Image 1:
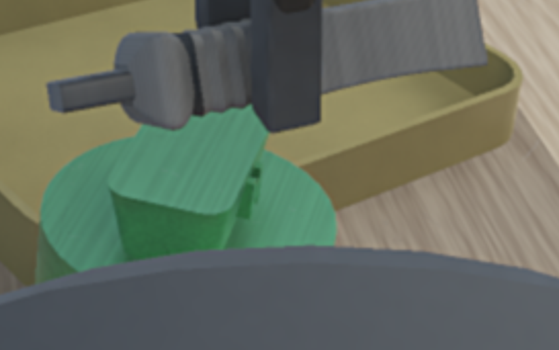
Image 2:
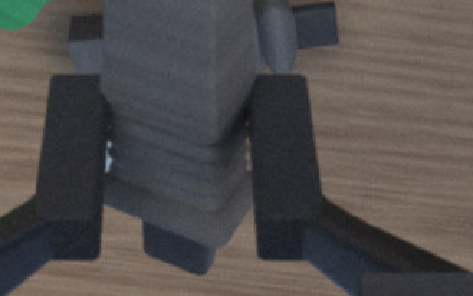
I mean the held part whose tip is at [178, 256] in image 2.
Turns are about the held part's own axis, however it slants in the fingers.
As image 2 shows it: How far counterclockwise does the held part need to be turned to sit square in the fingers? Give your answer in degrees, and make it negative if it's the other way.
28
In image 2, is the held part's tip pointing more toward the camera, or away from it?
Away
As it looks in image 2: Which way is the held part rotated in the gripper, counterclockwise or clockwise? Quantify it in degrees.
Clockwise, 28°
